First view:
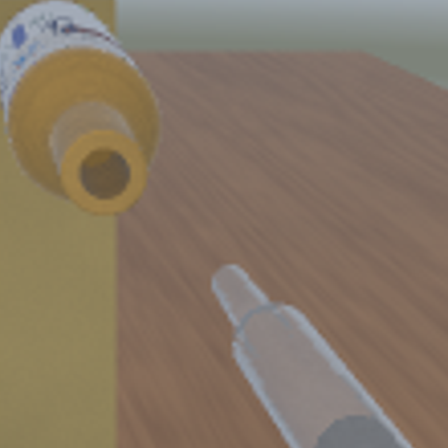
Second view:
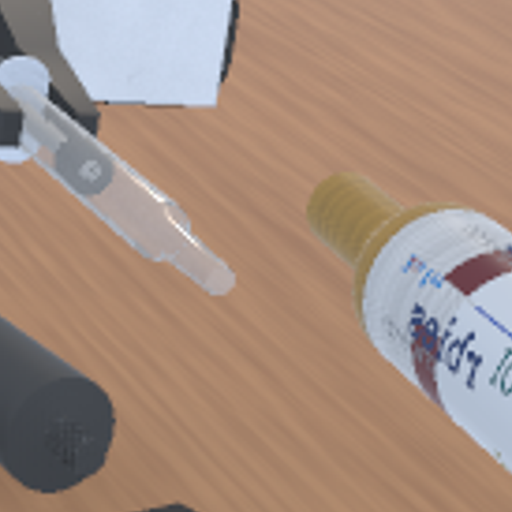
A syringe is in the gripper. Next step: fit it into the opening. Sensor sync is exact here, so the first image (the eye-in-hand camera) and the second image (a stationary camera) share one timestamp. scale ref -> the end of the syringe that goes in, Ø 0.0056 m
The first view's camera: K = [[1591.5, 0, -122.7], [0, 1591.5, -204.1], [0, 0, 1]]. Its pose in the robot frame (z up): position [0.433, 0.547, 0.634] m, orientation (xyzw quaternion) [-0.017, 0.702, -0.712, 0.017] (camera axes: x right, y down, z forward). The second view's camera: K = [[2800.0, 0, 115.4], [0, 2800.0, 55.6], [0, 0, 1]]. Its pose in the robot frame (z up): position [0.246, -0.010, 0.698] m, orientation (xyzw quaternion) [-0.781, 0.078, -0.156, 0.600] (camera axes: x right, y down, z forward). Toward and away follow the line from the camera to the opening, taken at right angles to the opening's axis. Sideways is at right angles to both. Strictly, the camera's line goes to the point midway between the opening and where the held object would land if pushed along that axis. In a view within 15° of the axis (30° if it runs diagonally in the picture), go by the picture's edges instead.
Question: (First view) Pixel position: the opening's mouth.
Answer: [104, 173]
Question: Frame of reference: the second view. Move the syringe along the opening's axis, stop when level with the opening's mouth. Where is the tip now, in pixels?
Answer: [228, 288]
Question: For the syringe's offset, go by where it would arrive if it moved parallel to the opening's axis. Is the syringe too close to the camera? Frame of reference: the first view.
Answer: No.
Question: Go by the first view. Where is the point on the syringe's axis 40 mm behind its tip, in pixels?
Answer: [316, 403]
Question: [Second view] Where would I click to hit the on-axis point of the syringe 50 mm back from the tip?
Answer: [98, 178]
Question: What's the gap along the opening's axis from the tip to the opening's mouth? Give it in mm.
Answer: 3 mm
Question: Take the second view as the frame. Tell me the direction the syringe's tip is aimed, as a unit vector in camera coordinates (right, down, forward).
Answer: [0.36, 0.26, -0.90]
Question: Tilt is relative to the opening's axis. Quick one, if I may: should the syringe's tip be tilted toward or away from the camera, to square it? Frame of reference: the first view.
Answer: Away
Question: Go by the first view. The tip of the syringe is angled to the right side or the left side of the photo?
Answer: It is angled to the left side.
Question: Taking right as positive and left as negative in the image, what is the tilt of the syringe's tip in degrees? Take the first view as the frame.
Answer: -2°
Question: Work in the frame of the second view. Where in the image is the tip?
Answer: [220, 281]
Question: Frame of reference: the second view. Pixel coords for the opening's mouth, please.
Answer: [341, 208]
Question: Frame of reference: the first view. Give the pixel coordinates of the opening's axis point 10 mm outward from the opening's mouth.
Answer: [112, 191]
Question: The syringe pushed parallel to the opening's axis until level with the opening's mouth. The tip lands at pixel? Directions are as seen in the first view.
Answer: [225, 275]
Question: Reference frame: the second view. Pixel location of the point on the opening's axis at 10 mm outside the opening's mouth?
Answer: [315, 186]
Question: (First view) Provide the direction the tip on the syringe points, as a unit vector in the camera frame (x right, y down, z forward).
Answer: [0.00, 0.00, 1.00]
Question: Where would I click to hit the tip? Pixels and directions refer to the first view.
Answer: [229, 282]
